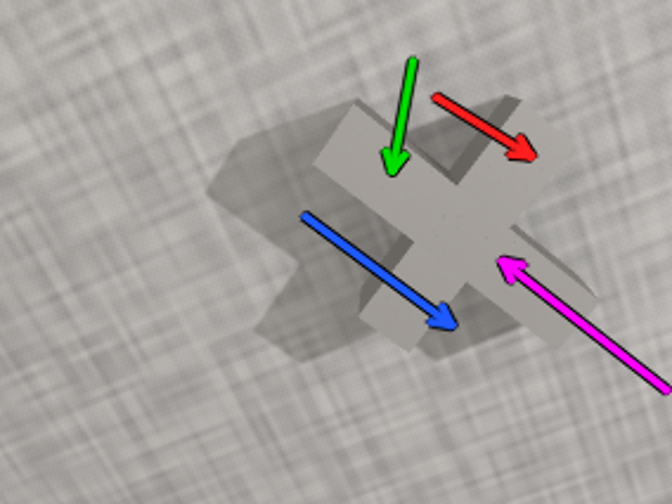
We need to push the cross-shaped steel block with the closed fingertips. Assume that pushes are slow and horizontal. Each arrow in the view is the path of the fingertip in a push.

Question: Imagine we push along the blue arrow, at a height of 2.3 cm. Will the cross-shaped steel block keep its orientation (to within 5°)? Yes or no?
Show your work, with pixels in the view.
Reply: The push goes from (305, 216) to (451, 325).
In the view, it goes mostly right.
The center of mass is at (457, 224). Projected to the push's height, it's at (459, 230).
The push's line passes below the center of mass.
Pushing right, below the center of mass, turns it counterclockwise.
Answer: No
